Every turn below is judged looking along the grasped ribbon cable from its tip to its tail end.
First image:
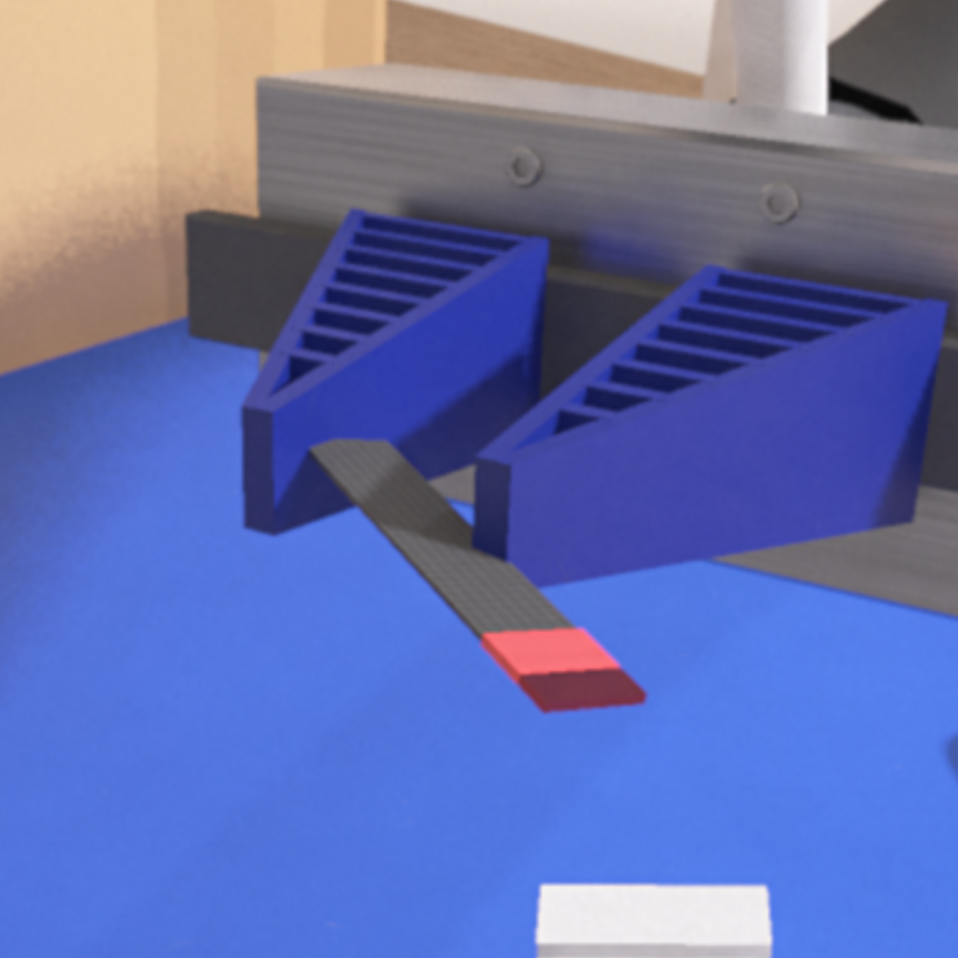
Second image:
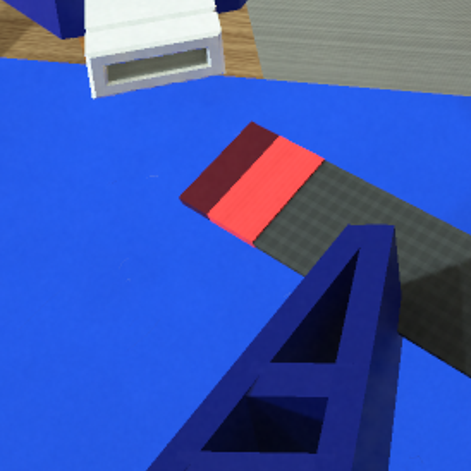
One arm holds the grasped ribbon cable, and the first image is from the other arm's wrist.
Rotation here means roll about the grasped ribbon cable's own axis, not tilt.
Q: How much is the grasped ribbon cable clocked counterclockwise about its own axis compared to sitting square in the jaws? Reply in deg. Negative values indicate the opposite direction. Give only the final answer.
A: -19
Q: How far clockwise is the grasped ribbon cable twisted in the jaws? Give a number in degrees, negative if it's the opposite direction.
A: +19
